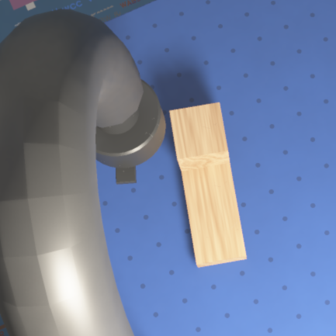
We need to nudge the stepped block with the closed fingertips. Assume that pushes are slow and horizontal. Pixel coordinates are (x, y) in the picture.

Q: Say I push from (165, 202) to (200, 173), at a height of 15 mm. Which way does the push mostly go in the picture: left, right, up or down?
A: right

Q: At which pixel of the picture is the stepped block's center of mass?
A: (205, 167)

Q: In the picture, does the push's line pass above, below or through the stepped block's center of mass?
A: Through it

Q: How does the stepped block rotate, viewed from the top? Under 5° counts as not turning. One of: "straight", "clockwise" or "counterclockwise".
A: straight
